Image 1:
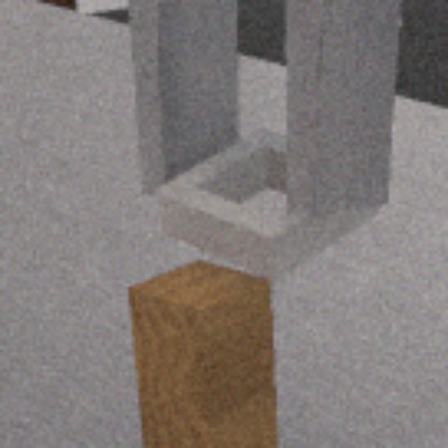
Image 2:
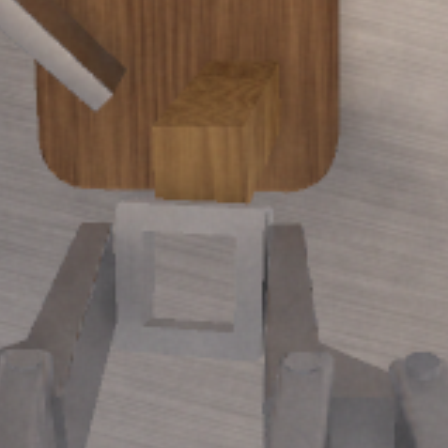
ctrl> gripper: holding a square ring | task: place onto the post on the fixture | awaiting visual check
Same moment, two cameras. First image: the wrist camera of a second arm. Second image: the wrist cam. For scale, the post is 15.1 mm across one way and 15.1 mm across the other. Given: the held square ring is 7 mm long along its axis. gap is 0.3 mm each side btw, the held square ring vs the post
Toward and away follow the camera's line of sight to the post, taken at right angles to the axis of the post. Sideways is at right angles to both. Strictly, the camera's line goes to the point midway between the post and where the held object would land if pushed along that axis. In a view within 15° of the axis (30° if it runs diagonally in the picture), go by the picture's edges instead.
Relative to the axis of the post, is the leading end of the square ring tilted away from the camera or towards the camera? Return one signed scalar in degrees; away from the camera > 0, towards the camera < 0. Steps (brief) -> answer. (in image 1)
Leading end at [271, 223]
10 mm back along its center line: [265, 163]
If it were straight, that would be at [268, 158]
The difference has a component of 3.7 px towards the camera
At about 1.84 px/mm, that's 3.7 / 1.84 = 2.0 mm
Its tail end leans asin(2.0 / 10) = 12° that way, so its leading end points away from the camera
=> 12
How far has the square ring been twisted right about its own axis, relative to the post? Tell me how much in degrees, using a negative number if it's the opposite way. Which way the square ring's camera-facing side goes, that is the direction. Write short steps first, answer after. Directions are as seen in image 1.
Across its leading end, its midline runs from [215, 258] to [322, 190]
Matched to the post, that would run from [216, 258] to [322, 189]
So it's rolled about 1° left
=> -1
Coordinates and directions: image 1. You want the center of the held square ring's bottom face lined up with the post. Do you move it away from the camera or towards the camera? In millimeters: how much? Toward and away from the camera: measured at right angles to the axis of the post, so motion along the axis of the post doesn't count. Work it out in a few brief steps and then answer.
Image 1: leading end at [271, 223], post at [199, 283]
Image 2: leading end at [199, 274], post at [198, 171]
Let g be the gap along the axis, d the offset away from image 1's camera, and s the offset to the right in image 1
s ≈ 11.3 mm
In image 1 it looks 8.5 mm out along the axis: 0.94 g + 0.35 d - 0.01 s = 8.5
In image 2 it looks 8.9 mm across the axis (right is positive): 0.97 d - 0.24 s = 8.9
Solving: g = 4.7 mm, d = 12.0 mm
=> Towards, 12.0 mm
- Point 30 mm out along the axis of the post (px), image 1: [184, 76]
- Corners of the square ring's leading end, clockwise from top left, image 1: [159, 234], [266, 169], [383, 211], [276, 283]
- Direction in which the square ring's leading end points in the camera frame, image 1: [0.09, 0.75, 0.66]
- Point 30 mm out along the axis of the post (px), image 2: [166, 224]
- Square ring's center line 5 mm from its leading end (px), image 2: [191, 279]
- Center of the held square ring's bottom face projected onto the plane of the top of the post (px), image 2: [203, 265]
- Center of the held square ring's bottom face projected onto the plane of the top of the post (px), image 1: [272, 252]
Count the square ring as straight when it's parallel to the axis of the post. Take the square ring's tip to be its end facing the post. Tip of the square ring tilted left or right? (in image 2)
Right
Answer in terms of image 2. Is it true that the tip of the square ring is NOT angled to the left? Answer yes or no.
yes
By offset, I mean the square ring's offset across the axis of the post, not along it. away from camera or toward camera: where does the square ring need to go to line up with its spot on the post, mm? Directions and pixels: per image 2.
toward camera, 14.4 mm
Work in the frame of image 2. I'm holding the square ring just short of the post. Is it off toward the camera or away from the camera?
It's off away from the camera.
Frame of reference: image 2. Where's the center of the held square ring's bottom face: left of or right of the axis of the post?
Right
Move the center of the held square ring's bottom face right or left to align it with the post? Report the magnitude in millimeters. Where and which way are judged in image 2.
Left, 8.0 mm
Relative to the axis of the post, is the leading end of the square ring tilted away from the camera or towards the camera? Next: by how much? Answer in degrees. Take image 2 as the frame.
Away, 6°
